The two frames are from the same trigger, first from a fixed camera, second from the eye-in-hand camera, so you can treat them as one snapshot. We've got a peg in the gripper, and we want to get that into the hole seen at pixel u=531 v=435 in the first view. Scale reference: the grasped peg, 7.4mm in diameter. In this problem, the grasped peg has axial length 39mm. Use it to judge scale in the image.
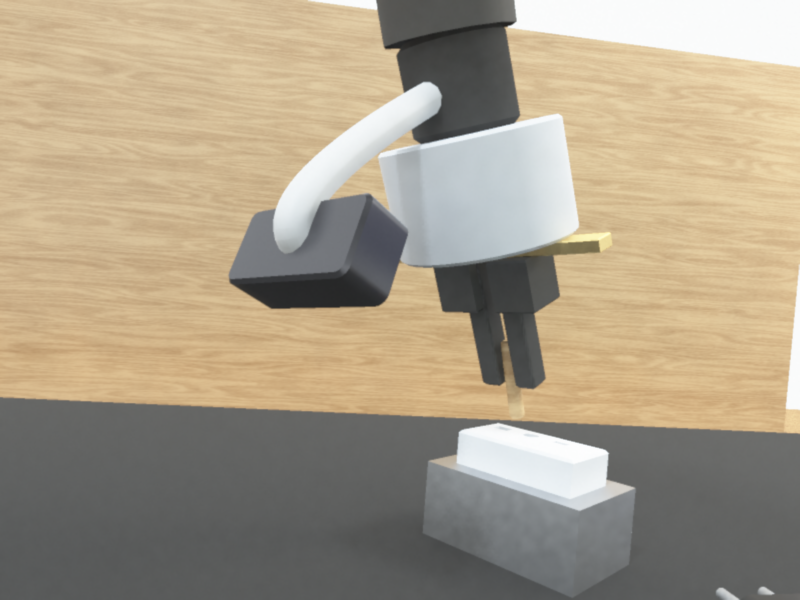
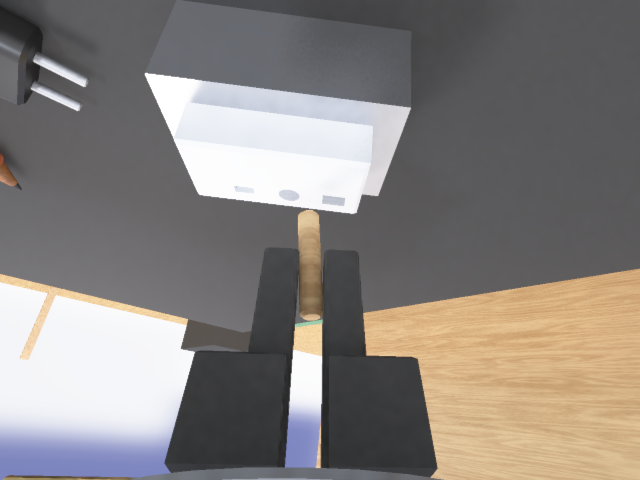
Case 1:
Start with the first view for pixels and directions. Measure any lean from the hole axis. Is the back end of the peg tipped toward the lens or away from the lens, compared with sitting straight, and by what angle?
Toward the lens, 3°
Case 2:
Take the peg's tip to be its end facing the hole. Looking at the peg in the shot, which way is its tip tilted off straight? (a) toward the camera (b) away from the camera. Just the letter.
b
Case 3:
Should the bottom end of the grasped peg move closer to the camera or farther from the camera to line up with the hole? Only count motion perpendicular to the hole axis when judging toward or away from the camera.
closer
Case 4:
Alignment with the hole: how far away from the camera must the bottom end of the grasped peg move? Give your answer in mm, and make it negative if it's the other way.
-4
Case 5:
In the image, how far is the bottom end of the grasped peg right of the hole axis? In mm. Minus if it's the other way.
-7
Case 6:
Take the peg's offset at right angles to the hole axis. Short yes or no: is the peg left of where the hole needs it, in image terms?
Yes
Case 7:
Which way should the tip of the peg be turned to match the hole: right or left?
Left
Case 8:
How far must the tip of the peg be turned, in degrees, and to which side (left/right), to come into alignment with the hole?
11 degrees, left
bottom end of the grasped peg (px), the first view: (517,417)
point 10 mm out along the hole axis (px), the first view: (532,415)
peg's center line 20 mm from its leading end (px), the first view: (512,377)
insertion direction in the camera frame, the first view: [-0.08, 1.00, 0.03]
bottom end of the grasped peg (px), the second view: (308,214)
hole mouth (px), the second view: (289,195)
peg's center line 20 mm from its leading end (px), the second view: (309,263)
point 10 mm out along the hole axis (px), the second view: (285,219)
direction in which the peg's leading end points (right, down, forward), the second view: [-0.05, -0.84, 0.54]
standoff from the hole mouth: 7 mm
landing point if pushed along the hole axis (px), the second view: (310,196)
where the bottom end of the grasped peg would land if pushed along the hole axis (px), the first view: (516,432)
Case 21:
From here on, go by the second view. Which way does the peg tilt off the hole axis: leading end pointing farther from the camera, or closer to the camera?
farther
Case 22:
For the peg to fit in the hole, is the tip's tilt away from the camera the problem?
Yes
